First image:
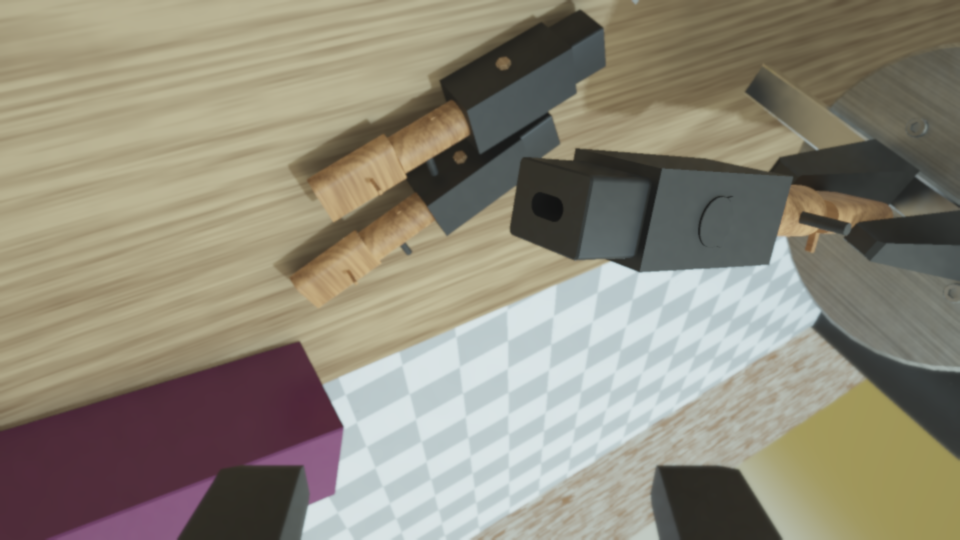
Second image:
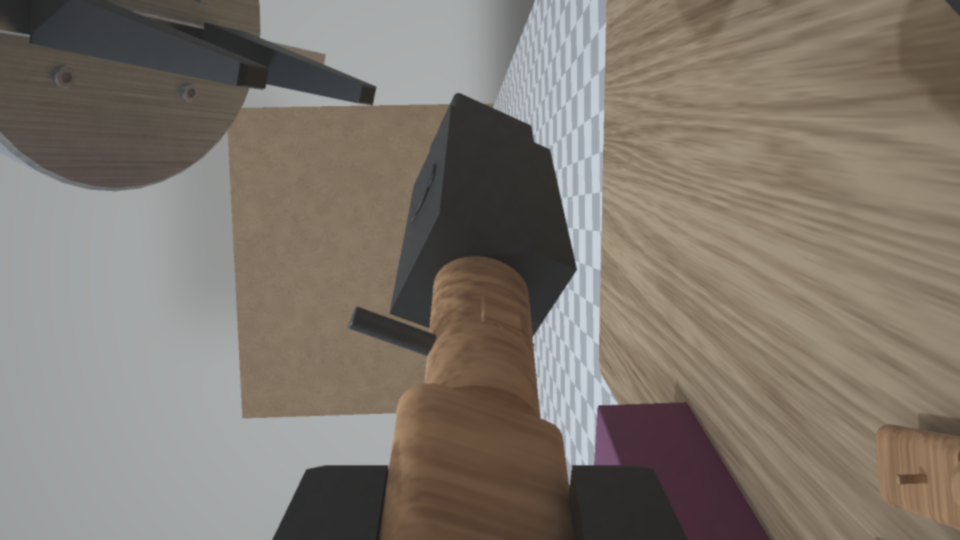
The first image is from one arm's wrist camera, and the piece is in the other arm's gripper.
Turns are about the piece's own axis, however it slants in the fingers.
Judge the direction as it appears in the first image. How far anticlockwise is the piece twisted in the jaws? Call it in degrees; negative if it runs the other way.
25
